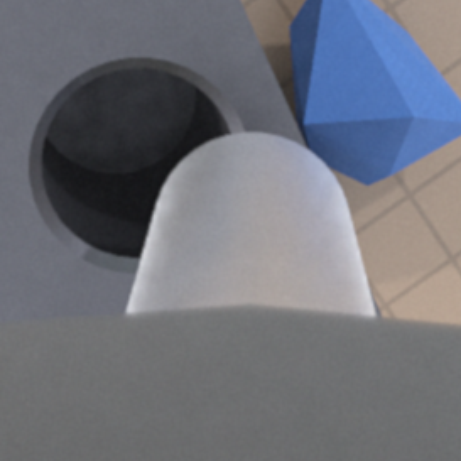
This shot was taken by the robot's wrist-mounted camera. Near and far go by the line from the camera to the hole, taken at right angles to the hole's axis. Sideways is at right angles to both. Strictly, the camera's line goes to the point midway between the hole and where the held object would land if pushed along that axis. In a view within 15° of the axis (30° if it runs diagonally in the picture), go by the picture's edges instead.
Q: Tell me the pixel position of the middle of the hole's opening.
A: x=140, y=168

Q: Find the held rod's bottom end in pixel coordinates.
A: x=252, y=227

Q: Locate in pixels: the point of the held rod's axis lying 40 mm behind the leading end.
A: x=251, y=298

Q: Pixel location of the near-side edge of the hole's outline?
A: x=99, y=78

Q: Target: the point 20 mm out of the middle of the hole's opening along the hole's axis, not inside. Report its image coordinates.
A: x=152, y=202

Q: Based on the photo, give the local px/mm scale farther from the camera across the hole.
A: 6.2

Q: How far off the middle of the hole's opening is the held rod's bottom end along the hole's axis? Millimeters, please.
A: Can't tell exactly from nearly end-on: probably 9 to 36 mm. A look from the side would settle it.

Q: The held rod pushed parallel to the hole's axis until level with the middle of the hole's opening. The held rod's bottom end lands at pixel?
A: x=237, y=199

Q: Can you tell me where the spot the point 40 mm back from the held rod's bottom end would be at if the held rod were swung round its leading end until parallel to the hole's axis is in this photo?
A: x=298, y=314

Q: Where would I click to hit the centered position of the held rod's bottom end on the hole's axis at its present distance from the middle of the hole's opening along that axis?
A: x=149, y=194

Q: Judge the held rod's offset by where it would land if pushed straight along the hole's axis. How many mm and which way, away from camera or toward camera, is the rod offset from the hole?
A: 11.1 mm away from the camera.

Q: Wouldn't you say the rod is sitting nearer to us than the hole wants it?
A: No

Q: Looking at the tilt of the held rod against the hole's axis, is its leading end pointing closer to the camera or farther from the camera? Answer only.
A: Farther

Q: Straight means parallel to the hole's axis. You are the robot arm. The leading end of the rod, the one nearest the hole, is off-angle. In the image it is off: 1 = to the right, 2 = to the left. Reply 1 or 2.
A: 1

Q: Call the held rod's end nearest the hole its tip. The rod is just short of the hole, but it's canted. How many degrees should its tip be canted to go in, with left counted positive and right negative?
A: +6.8°

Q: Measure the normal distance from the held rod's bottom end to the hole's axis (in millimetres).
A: 16.5 mm
